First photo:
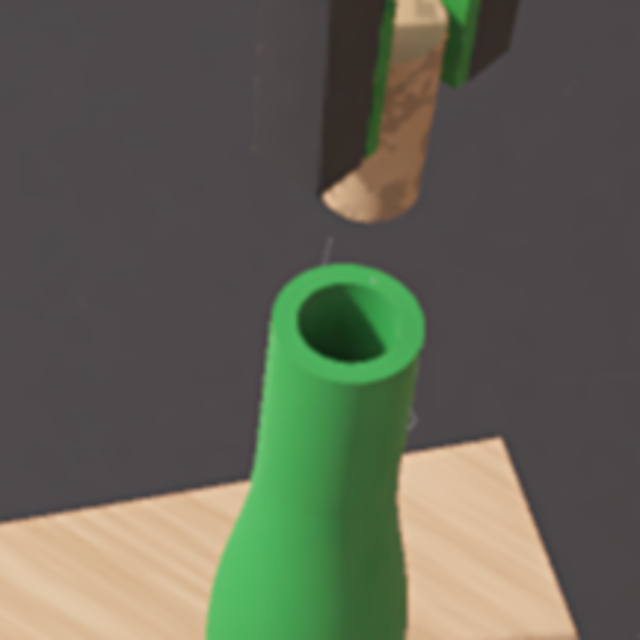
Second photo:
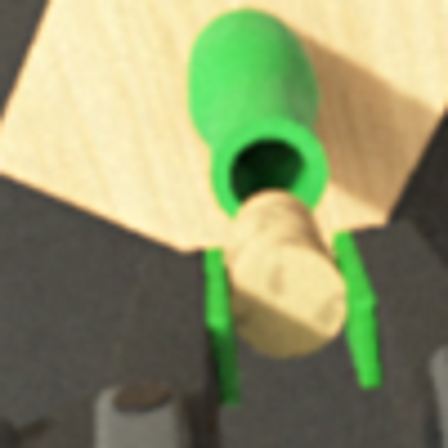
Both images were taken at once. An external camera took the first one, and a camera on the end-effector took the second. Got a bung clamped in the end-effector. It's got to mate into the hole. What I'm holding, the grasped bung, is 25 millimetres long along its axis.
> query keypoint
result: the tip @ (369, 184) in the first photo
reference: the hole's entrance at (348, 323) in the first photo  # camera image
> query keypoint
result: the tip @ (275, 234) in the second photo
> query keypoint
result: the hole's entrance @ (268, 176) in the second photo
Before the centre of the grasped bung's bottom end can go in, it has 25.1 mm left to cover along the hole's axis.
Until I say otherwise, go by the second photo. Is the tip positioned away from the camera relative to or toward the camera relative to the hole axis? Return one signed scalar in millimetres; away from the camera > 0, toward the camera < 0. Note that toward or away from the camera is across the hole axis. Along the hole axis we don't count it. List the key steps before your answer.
The second photo: tip at (275, 234), hole at (268, 176)
The first photo: tip at (369, 184), hole at (348, 323)
Let g be the gap along the axis, d the offset away from the second photo's camera, and s the offset to the right in the second photo
s ≈ -0.6 mm
In the second photo it looks 7.3 mm out along the axis: 0.27 g + 0.96 d + 0.01 s = 7.3
In the first photo it looks 15.4 mm out along the axis: 0.64 g - 0.4 d + 0.66 s = 15.4
Solving: g = 25.0 mm, d = 0.6 mm
Answer: 0.6
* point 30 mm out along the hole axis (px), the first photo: (372, 148)
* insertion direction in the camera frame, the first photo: [0.00, 0.63, 0.78]
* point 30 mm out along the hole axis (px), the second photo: (282, 240)
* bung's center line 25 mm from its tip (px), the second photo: (287, 301)
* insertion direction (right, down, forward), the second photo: [-0.02, -0.34, 0.94]
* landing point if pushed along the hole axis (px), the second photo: (265, 181)
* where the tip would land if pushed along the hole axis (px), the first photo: (349, 328)
